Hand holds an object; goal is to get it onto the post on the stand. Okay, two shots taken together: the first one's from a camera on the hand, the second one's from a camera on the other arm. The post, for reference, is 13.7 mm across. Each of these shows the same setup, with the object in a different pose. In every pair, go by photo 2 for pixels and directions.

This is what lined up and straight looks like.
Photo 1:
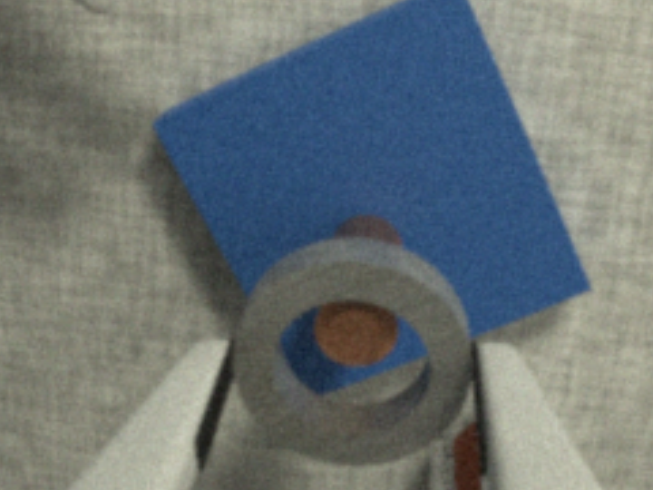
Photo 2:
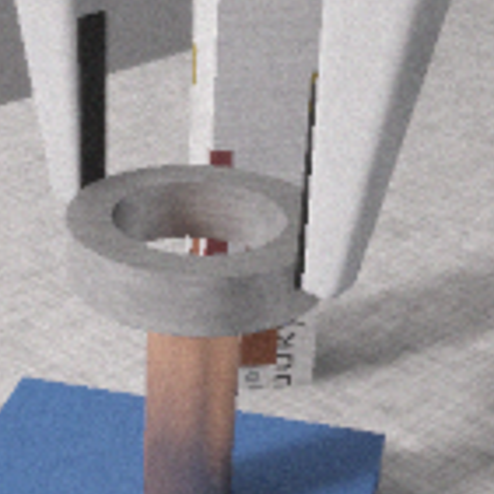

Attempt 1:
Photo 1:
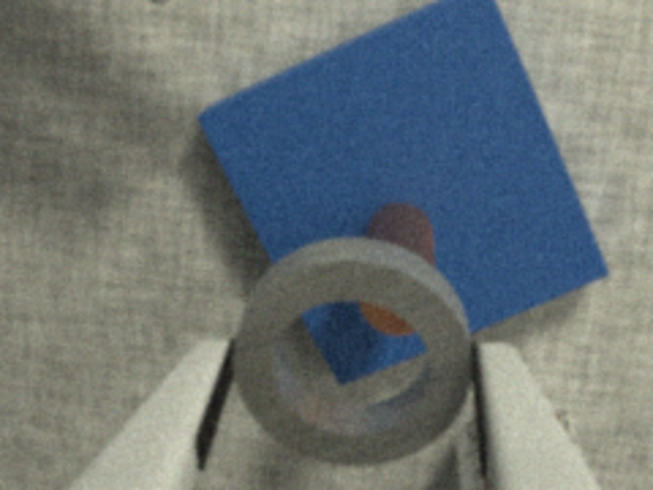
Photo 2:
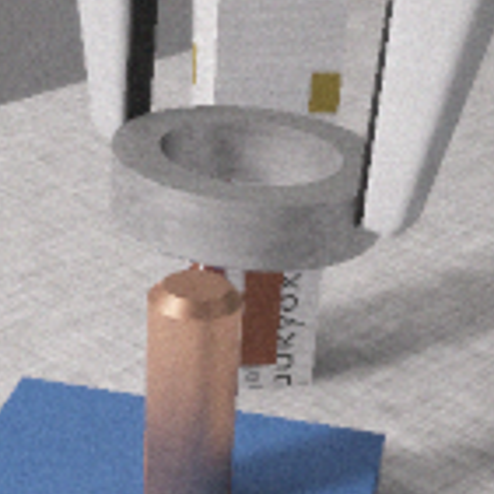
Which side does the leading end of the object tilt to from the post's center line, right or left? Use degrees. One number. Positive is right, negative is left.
-2

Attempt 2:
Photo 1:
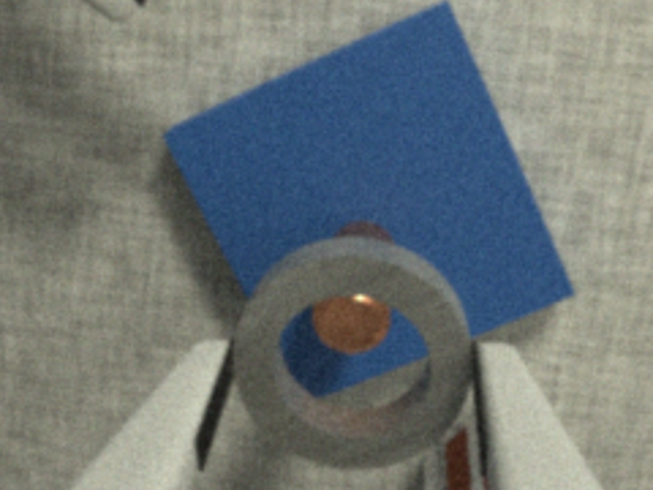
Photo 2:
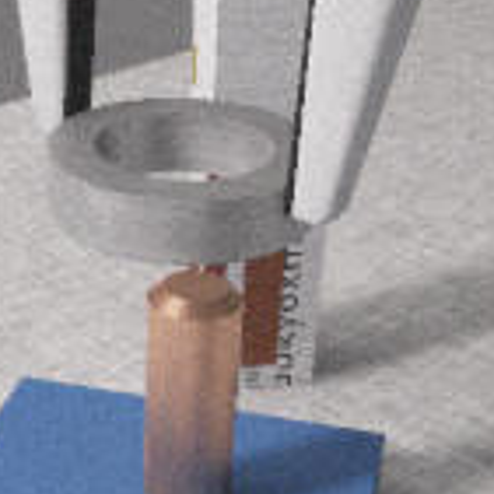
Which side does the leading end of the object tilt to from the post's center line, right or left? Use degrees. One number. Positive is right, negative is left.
0

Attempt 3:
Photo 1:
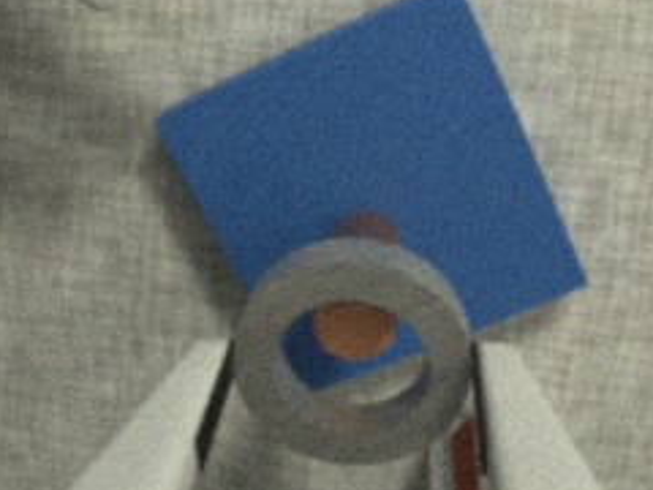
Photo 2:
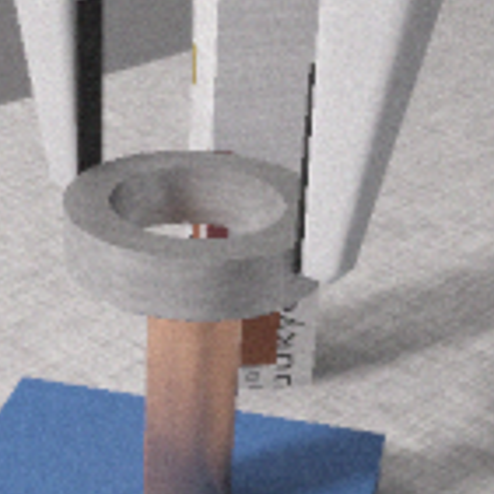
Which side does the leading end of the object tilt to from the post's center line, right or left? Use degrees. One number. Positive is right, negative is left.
0
